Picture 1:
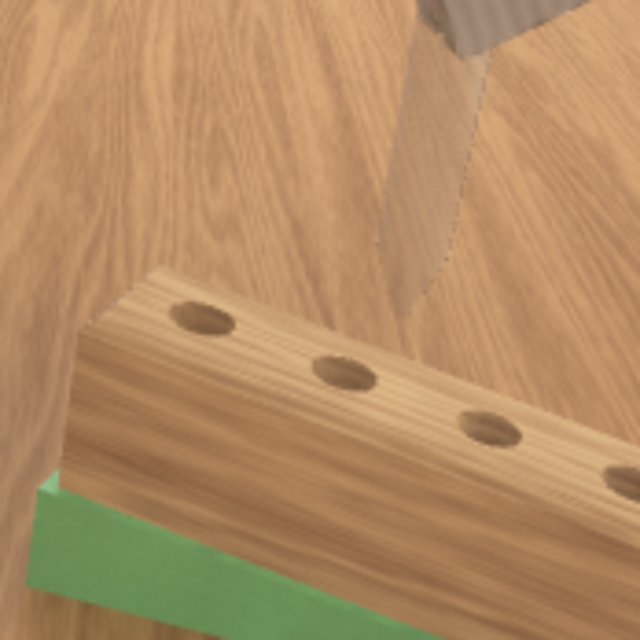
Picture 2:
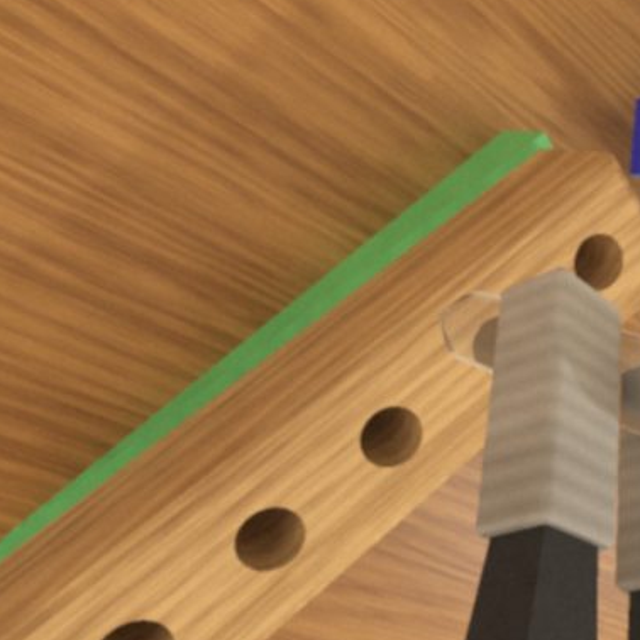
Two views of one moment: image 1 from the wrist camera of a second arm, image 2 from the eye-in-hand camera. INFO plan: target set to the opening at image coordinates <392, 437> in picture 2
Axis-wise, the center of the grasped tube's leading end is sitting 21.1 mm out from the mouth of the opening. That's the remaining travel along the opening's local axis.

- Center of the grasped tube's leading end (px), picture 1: (399, 314)
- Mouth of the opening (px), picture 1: (488, 428)
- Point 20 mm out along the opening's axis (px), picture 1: (529, 309)
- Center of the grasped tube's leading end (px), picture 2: (446, 317)
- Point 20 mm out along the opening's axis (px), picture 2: (436, 476)
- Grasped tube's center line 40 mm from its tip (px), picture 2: (618, 376)
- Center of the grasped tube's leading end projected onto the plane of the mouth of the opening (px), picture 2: (396, 292)
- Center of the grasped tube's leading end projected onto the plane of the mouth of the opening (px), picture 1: (362, 447)
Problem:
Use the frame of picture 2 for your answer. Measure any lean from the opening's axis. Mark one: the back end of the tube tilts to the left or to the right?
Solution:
right
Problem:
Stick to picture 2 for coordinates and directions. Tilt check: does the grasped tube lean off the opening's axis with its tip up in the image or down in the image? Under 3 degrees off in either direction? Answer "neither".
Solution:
neither
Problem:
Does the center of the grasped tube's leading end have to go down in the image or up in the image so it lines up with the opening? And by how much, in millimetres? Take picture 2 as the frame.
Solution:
Down, 24.1 mm
